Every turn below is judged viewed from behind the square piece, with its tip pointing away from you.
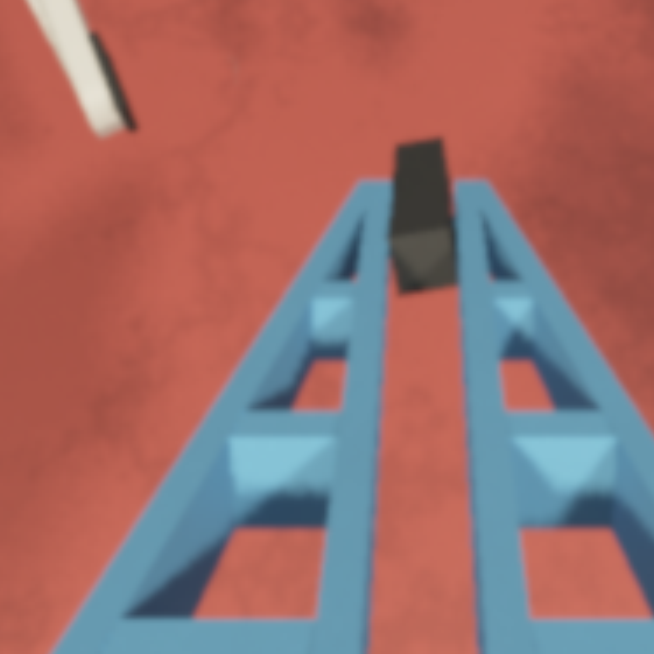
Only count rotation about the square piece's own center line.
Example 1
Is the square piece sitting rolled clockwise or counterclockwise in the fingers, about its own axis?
Counterclockwise
